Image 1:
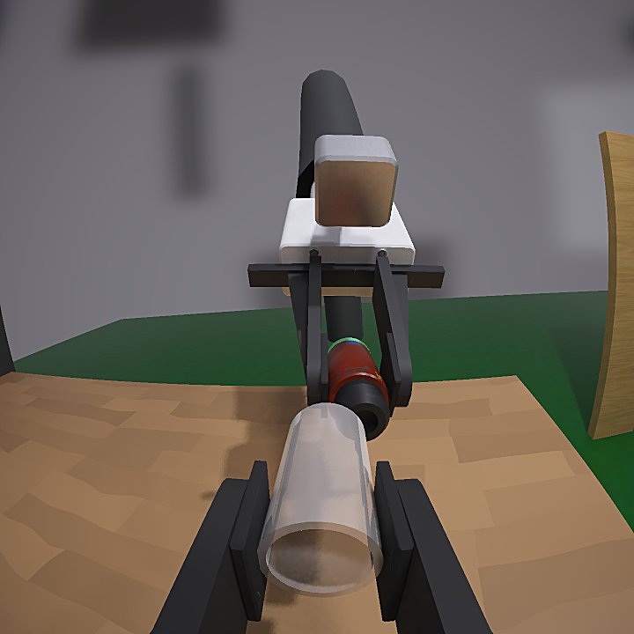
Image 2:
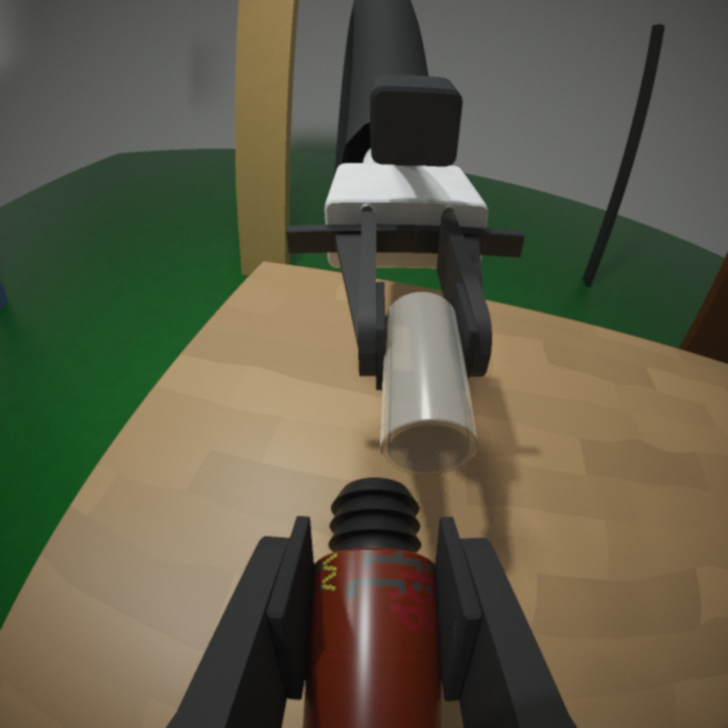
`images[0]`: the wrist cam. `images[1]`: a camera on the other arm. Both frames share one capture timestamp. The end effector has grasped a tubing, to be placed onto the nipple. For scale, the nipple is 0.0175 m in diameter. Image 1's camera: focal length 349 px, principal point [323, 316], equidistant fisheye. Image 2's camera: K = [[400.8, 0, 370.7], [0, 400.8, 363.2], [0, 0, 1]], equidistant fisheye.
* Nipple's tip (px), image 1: [364, 423]
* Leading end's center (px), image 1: [326, 436]
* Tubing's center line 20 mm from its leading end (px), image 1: [324, 478]
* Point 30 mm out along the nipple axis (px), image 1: [378, 480]
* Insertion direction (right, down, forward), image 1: [0.00, -0.17, 0.99]
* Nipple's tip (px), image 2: [375, 494]
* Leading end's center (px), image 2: [429, 450]
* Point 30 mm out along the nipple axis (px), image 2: [375, 387]
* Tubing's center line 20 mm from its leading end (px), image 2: [425, 384]
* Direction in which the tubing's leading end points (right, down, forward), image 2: [-0.05, 0.68, -0.73]
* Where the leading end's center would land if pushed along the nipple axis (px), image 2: [432, 491]
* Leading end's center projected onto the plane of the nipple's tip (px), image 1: [326, 420]
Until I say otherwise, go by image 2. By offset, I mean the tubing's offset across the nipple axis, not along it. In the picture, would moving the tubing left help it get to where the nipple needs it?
Yes
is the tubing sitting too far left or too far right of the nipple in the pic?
too far right
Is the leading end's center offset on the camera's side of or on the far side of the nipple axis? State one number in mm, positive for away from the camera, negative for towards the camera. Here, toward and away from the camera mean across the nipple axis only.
-0.1
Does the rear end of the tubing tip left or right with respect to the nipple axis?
Right
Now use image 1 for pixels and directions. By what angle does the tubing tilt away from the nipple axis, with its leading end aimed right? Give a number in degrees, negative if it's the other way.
2
